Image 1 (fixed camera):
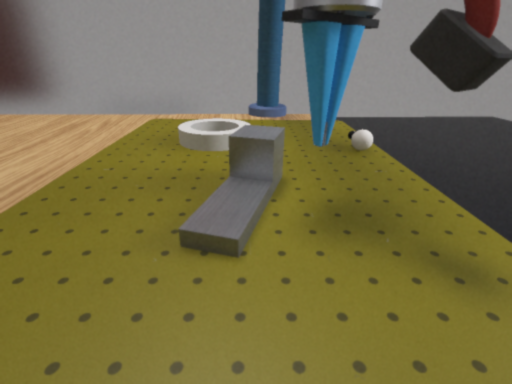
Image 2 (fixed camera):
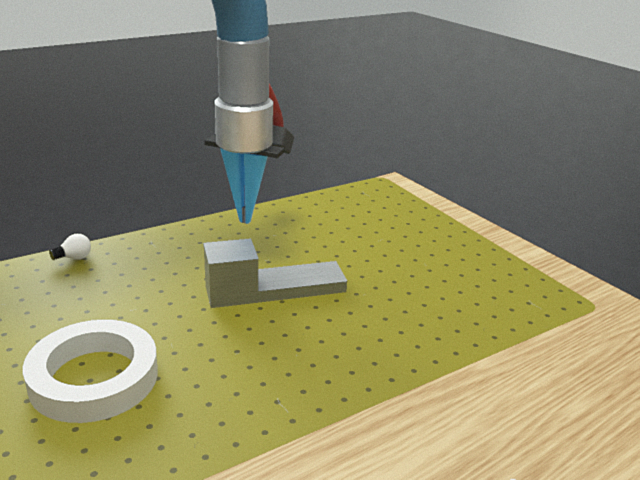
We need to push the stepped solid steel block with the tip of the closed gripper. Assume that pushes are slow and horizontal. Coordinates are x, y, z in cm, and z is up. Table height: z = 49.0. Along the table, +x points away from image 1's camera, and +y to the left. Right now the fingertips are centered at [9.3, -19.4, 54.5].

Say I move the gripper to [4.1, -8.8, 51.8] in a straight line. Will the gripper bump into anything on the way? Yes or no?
No
